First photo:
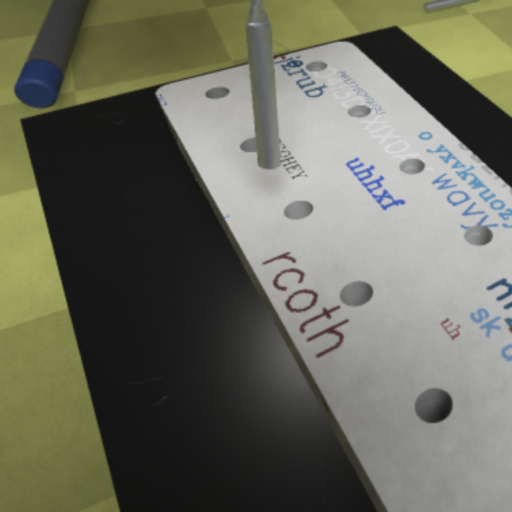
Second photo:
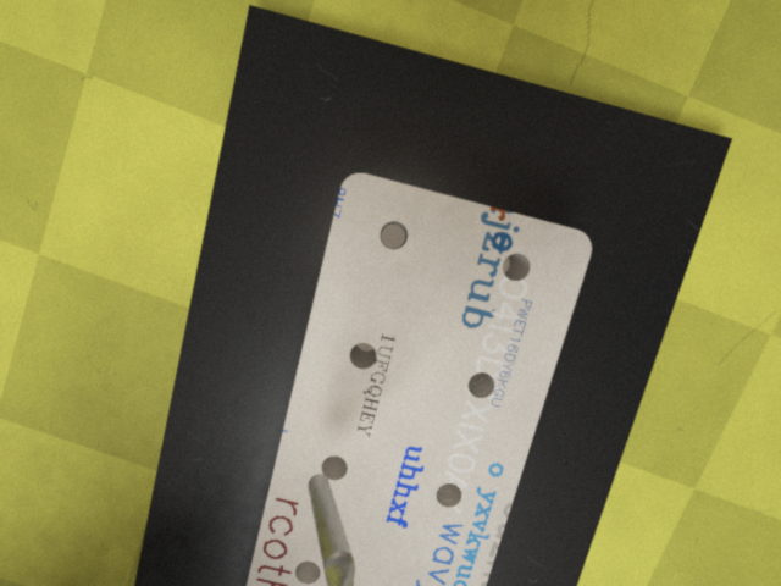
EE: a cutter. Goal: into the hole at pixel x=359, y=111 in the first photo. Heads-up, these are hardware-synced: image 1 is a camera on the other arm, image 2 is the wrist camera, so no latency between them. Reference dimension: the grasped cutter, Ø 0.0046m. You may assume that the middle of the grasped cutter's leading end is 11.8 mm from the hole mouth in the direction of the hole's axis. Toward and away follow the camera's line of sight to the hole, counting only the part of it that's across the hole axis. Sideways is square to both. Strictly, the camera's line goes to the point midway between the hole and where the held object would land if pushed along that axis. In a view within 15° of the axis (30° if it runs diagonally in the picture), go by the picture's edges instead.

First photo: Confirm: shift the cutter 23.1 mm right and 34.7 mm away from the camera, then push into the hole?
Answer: No. Swing the cutter's rear end 10° left and 16° towards the camera, pivoting on its leading end. Then make that move, and guide it straight in.
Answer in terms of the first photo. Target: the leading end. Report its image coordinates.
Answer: [269, 166]
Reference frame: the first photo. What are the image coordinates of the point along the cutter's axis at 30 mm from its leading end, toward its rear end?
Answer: [258, 18]
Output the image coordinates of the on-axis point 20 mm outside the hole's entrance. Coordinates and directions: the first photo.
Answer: [349, 44]
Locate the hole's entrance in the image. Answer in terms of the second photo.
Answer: [481, 385]
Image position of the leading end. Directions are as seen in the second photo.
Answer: [318, 483]
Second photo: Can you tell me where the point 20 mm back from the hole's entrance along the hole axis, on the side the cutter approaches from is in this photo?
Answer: [505, 421]
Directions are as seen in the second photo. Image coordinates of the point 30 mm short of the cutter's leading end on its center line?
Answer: [340, 571]
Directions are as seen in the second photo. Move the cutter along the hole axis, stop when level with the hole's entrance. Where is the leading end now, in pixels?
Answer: [326, 455]
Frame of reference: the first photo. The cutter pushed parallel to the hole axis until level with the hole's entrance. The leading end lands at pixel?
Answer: [282, 207]
